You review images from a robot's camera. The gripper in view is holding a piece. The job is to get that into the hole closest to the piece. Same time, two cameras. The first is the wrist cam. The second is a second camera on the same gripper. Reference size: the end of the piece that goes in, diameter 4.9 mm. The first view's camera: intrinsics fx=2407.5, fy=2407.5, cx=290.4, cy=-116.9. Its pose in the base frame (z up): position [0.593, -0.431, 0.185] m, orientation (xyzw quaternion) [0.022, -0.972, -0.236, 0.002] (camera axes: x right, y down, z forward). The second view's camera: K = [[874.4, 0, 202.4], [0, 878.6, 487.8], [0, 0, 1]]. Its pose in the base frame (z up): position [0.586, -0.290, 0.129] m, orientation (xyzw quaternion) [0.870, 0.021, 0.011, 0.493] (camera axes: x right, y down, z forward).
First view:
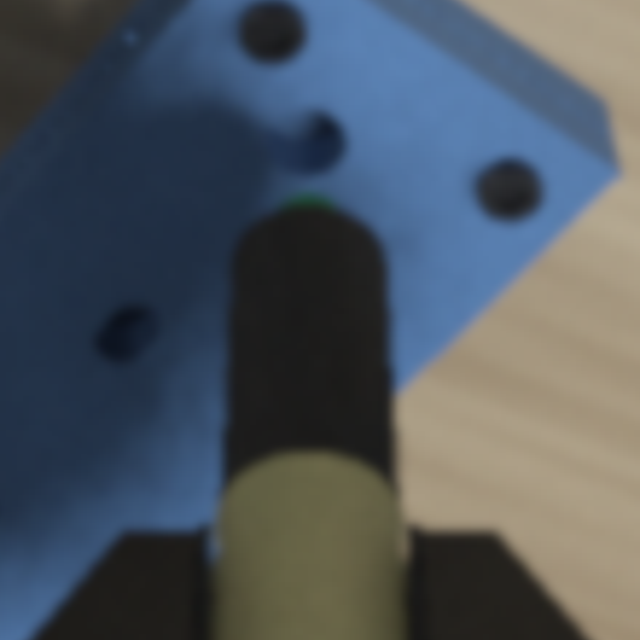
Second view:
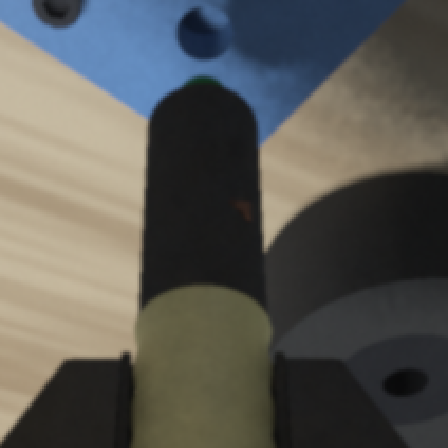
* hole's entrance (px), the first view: (307, 142)
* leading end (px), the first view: (309, 222)
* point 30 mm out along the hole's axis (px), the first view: (307, 432)
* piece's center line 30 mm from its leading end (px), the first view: (309, 549)
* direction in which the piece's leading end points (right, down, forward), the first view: [0.01, -0.46, 0.89]
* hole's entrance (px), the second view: (204, 34)
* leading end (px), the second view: (202, 98)
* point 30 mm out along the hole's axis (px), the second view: (204, 255)
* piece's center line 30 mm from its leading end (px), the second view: (202, 350)
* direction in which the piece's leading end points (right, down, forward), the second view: [0.00, -0.86, 0.51]
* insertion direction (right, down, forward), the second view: [0.00, -0.86, 0.51]
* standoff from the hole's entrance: 9.7 mm
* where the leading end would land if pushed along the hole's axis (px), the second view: (202, 36)
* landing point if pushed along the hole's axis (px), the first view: (309, 140)
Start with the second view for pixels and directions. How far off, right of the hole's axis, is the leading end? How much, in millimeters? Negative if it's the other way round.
-0.2
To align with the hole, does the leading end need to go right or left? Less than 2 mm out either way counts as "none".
none
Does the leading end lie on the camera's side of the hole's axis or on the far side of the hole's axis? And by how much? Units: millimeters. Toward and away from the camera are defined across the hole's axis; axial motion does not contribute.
far side, 0.2 mm
